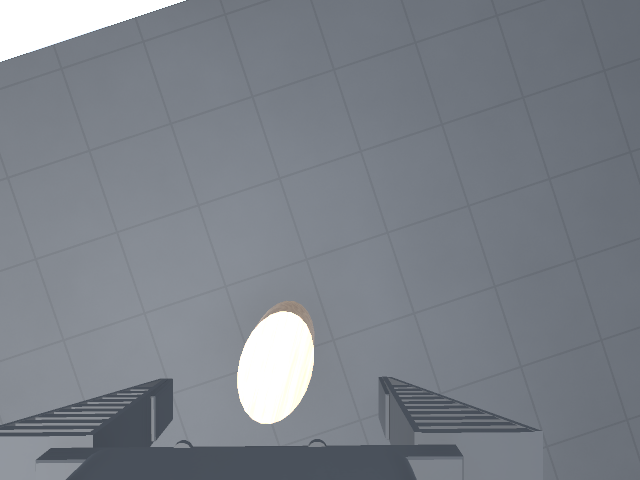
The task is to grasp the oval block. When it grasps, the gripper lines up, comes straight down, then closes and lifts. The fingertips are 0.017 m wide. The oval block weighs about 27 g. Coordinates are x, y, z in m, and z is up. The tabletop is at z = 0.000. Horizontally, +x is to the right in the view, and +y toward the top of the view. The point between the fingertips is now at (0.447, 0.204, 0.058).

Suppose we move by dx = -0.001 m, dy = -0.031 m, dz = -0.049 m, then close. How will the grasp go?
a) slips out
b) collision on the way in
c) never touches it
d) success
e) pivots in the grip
a

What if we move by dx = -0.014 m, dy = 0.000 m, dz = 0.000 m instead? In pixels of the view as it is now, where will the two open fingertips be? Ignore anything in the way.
(139, 398) and (344, 397)

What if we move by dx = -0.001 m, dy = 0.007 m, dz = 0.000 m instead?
(171, 382) and (376, 380)

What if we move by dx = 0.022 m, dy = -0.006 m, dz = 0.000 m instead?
(227, 414) and (432, 412)

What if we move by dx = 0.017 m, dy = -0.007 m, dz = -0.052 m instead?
(244, 367) and (393, 365)
